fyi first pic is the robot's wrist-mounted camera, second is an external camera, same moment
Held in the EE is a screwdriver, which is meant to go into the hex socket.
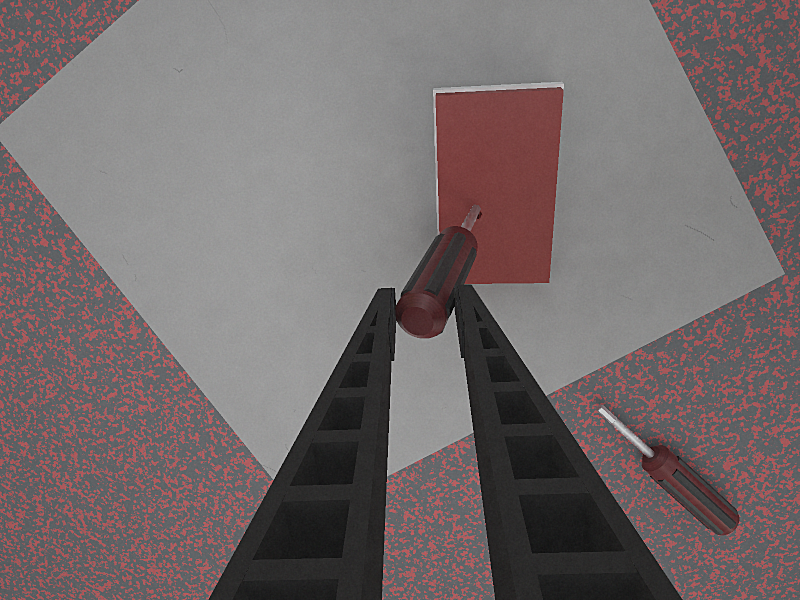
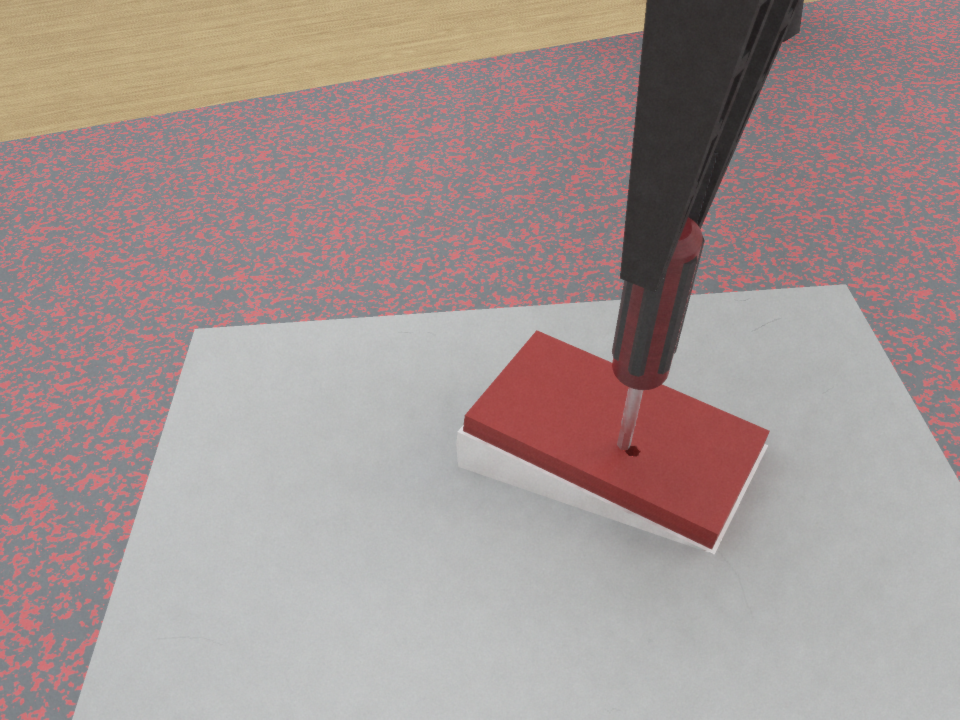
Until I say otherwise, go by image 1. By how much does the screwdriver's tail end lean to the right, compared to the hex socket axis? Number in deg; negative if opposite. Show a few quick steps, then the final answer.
Tip at (476, 208)
50 mm back along its center line: (451, 256)
If it were straight, that would be at (480, 255)
The difference has a component of 28.6 px to the left
At about 2.78 px/mm, that's 28.6 / 2.78 = 10.3 mm
Its tail end leans asin(10.3 / 50) = 12° that way, so its tip points to the right
So: -12

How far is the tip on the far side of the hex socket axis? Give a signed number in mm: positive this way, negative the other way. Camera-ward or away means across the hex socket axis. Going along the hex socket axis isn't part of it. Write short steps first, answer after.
Image 1: tip at (476, 208), hex socket at (476, 214)
Image 2: tip at (623, 445), hex socket at (632, 450)
Let g be the gap along the axis, d the offset away from image 1's camera, and s the offset to the right in image 1
s ≈ 0.2 mm
In image 1 it looks -2.7 mm out along the axis: 0.34 g + 0.94 d = -2.7
In image 2 it looks 0.8 mm out along the axis: 0.71 g - 0.09 d + 0.7 s = 0.8
Solving: g = 0.5 mm, d = -3.1 mm
So: -3.1
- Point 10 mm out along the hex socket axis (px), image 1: (476, 222)
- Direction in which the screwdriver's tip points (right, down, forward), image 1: [0.29, -0.48, 0.83]
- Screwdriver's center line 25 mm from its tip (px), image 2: (633, 399)
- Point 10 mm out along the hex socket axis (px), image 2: (638, 428)
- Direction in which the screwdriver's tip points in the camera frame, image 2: [-0.01, 0.60, 0.80]
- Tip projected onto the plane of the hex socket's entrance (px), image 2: (623, 446)
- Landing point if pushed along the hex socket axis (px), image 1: (476, 208)
